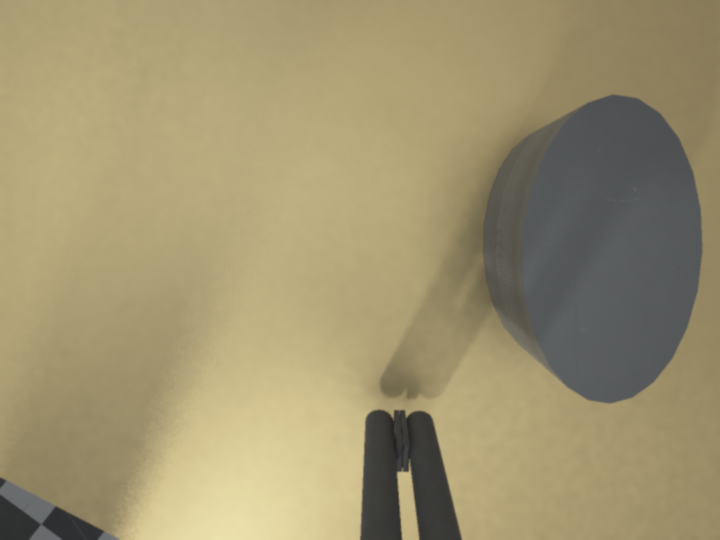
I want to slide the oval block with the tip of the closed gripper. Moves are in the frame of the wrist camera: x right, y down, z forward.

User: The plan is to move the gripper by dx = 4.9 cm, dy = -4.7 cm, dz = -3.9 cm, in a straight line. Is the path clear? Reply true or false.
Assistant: false
